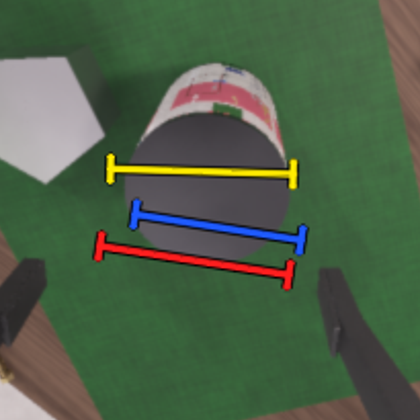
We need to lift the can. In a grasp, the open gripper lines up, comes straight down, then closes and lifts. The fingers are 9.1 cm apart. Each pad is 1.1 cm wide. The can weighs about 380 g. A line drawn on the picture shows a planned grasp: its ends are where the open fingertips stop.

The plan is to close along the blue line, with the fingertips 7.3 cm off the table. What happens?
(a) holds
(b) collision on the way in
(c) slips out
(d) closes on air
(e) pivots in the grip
c
